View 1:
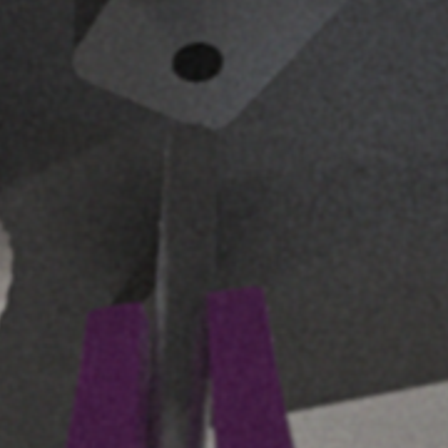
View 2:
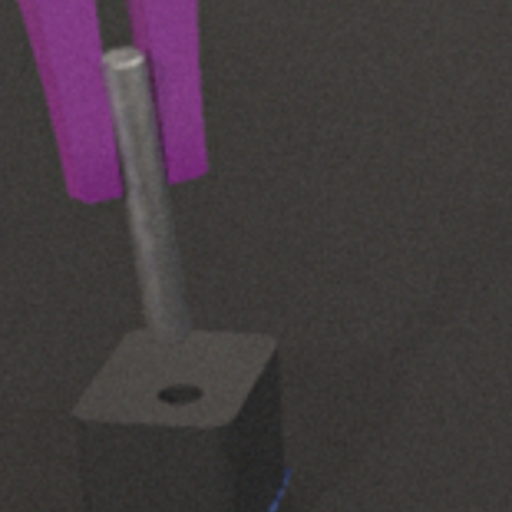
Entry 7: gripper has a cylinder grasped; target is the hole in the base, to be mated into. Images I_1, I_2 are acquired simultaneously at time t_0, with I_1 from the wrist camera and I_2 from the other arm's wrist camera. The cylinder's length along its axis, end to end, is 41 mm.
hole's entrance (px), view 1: (197, 63)
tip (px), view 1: (192, 137)
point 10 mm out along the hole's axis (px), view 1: (202, 123)
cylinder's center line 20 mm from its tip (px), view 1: (185, 285)
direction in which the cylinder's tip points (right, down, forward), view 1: [0.05, -0.86, 0.51]
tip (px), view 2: (170, 335)
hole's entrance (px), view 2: (180, 394)
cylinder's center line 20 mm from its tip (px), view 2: (147, 203)
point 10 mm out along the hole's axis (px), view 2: (174, 328)
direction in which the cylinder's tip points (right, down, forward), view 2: [0.11, 0.82, 0.56]
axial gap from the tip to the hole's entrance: 10.1 mm
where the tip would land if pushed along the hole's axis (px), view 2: (176, 402)
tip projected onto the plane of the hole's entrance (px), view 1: (188, 76)
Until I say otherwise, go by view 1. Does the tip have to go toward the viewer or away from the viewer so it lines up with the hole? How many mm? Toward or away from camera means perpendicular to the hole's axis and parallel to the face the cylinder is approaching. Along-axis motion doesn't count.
toward, 2.1 mm
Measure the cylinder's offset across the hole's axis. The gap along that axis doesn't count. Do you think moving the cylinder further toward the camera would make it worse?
No
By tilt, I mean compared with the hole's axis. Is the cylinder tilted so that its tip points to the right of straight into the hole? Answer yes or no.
yes
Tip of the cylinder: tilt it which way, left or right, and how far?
5° to the left
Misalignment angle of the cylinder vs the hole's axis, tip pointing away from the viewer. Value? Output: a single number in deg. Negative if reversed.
-3
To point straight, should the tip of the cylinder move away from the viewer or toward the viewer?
away
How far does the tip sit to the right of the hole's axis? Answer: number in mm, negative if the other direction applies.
-1.3
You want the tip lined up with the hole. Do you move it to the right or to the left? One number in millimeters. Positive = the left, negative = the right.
-1.3
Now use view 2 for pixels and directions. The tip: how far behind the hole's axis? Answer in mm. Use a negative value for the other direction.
-2.3
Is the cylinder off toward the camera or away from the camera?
toward the camera
